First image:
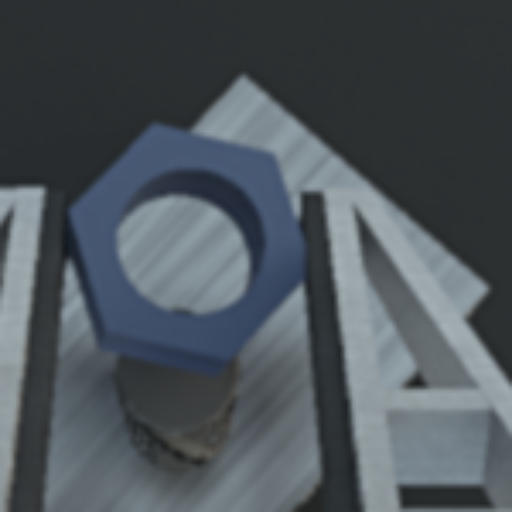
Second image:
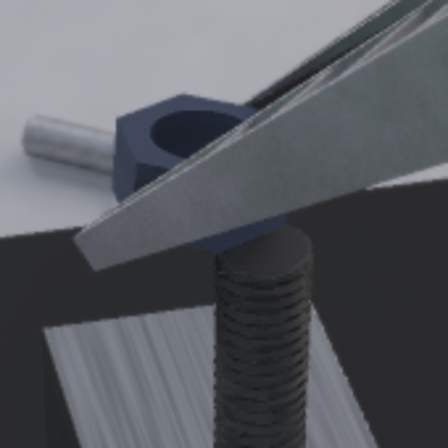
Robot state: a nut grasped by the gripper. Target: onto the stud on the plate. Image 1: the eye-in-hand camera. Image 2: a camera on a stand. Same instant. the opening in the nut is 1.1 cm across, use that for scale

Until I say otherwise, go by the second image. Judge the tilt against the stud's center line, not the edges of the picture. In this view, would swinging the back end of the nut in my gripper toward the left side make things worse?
No
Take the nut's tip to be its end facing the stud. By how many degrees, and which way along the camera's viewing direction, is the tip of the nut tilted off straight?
5° toward the camera
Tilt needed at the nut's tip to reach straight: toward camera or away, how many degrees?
Away, 5°
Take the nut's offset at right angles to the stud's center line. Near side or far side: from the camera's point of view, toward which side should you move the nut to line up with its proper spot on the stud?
Near side
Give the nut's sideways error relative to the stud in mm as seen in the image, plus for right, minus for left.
-7 mm
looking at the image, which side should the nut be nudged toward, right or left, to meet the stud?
right
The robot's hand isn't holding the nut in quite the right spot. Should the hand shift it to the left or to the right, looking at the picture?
It should shift it to the right.
